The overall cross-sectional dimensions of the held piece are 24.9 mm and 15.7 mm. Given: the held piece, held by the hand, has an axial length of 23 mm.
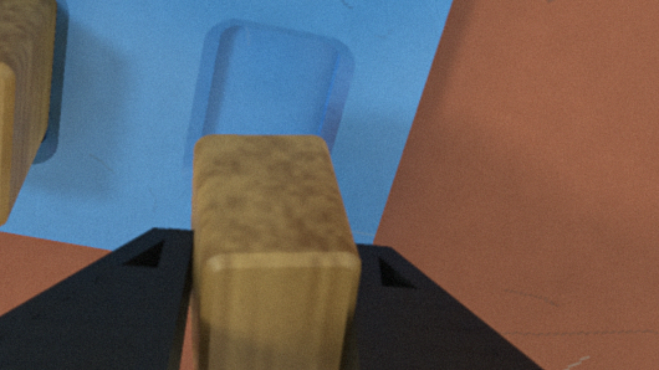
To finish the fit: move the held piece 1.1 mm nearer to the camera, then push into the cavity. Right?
Not yet. Swing the held piece's rear end 9° to the left, pivoting on its leading end. Twist it 7° clockwise, as seen from its rear end. Then make that move, and push it straight in.
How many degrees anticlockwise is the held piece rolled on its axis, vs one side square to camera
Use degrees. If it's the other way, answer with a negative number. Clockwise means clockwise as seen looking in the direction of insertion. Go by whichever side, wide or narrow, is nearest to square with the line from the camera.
-11
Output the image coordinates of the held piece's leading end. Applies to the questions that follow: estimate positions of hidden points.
(254, 215)
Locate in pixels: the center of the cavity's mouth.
(264, 121)
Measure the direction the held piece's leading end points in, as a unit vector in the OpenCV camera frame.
[-0.13, -0.54, 0.83]
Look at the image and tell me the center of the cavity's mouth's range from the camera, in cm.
13.6 cm
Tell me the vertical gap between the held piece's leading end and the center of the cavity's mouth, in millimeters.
19.9 mm
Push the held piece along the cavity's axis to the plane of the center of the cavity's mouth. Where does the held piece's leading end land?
(262, 127)
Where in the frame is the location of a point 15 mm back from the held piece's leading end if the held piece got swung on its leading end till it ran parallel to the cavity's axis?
(247, 299)
